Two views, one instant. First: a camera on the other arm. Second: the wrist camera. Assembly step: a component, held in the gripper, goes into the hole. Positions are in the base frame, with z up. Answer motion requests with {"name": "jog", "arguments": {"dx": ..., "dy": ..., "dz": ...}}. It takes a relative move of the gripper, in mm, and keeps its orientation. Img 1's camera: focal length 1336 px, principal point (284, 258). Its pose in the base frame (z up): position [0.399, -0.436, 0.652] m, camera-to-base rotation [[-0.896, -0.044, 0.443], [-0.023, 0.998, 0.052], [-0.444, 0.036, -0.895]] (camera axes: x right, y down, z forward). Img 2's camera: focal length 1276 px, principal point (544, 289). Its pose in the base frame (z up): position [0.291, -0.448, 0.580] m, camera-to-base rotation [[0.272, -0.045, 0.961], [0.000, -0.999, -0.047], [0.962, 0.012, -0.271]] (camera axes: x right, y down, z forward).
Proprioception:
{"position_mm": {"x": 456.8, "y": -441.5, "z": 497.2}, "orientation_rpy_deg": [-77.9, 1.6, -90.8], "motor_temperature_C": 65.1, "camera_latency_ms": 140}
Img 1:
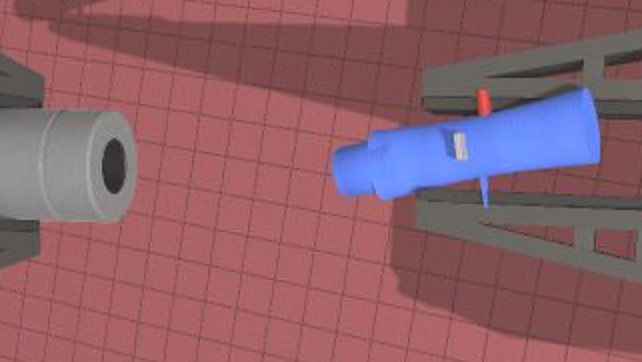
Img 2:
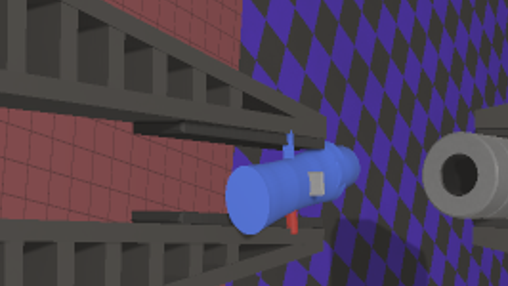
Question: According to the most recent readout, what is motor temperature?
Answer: 65.1 C

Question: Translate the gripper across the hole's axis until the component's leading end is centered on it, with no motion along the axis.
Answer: {"name": "jog", "arguments": {"dx": -0.6, "dy": -0.1, "dz": 4.8}}
